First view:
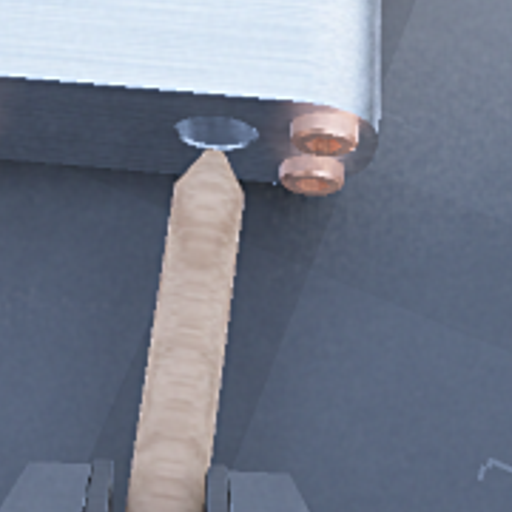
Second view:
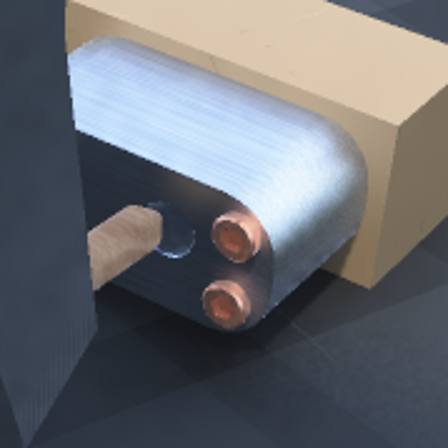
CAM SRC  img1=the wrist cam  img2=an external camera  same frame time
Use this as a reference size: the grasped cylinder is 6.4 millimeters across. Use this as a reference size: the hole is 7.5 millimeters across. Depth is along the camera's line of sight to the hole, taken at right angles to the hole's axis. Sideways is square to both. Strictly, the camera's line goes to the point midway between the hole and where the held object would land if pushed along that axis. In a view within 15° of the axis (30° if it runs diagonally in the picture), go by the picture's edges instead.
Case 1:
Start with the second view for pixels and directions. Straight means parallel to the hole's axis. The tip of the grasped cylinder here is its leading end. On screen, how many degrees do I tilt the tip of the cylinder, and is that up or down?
3°, up
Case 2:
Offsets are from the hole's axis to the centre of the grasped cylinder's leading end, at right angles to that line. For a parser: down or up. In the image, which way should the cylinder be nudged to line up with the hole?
down
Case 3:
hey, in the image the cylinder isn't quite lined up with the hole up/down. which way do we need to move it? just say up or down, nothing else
down
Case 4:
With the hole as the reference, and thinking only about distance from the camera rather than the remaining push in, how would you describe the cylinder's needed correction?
Further from the camera
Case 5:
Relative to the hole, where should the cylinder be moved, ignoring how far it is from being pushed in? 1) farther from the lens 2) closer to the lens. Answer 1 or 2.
1
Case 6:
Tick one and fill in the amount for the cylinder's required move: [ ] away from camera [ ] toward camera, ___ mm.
Away from camera, 2.9 mm
